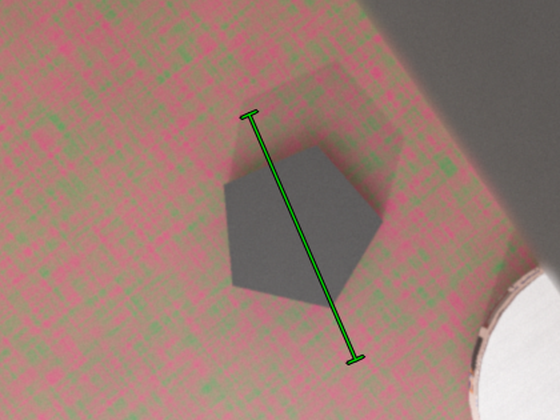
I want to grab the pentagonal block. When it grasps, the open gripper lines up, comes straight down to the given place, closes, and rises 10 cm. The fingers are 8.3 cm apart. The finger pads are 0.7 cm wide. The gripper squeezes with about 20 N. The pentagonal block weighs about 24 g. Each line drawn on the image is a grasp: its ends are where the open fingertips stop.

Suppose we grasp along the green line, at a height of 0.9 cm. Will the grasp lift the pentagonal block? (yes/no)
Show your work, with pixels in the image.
Open fingertips: [249, 114] and [355, 359]
Way in: clear.
The fingers overlap it by 0.7 cm from their tips.
Width at the pads: 4.7 cm
Once gripped, the pads press on it head-on.
Weight: about 24 g
Center of mass: [298, 229], 0.3 cm horizontally from the middle of where it's gripped
The pads can hold that.
Answer: yes
